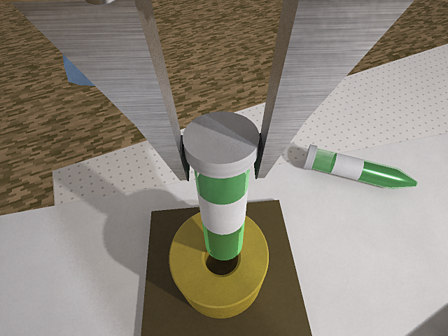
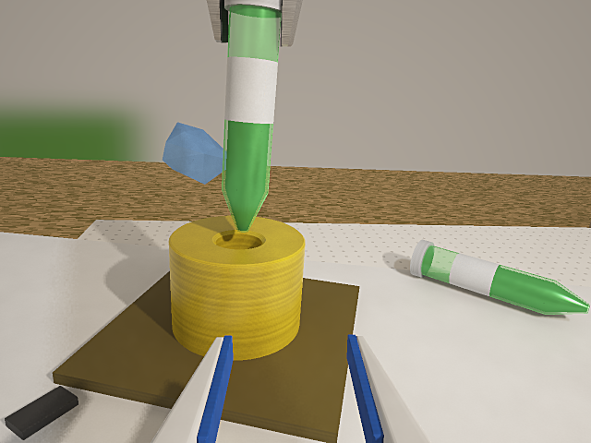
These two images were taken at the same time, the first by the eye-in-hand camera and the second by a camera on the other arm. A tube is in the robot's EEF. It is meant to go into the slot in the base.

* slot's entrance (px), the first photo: (221, 256)
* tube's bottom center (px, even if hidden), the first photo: (224, 255)
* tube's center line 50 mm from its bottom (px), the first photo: (223, 223)
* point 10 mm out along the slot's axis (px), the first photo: (220, 252)
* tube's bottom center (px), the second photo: (242, 230)
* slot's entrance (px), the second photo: (239, 239)
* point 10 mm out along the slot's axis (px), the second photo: (239, 222)
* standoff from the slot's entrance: 6 mm
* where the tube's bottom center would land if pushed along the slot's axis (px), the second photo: (242, 240)
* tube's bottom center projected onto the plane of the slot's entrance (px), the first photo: (224, 257)
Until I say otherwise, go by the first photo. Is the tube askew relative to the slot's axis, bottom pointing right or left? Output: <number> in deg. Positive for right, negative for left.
-1
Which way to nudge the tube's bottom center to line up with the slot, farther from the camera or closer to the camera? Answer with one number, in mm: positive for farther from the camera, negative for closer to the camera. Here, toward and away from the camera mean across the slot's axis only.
1
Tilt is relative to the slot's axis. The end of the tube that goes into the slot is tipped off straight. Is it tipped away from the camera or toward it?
toward
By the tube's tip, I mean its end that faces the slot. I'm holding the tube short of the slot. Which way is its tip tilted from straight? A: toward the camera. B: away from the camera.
A
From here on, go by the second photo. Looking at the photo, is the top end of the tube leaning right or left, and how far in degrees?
Right, 2°
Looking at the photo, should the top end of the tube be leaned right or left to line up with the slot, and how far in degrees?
Left, 2°
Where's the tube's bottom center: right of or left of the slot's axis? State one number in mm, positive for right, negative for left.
2
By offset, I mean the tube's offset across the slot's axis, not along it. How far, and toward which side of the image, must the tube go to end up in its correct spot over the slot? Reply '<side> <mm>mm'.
left 2mm
